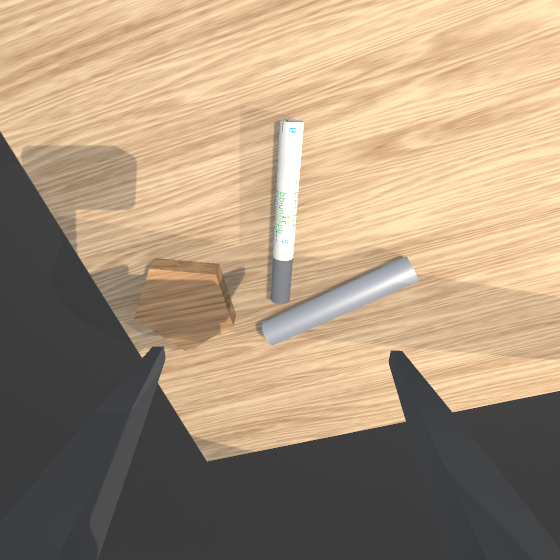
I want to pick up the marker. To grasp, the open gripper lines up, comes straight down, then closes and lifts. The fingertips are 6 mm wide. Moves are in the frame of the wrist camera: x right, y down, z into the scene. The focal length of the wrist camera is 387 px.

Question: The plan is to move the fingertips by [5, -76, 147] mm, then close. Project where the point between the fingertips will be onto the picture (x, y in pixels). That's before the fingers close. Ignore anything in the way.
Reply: [285, 214]

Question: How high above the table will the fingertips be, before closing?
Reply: 7 mm

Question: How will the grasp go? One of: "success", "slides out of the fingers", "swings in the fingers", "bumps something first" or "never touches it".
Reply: success

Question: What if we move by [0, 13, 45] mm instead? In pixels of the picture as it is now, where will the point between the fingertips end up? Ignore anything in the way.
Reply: [278, 362]

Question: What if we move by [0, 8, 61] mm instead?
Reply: [278, 345]
